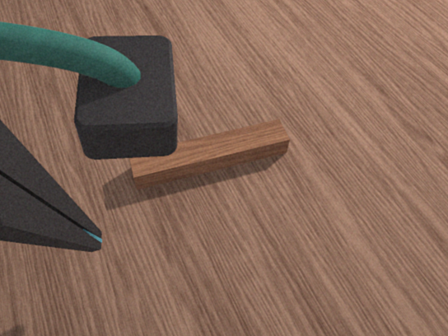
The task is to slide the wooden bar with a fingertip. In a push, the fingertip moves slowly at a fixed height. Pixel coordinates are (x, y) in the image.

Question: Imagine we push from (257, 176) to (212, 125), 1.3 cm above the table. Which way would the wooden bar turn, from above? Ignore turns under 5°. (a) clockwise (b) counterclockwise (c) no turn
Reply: b
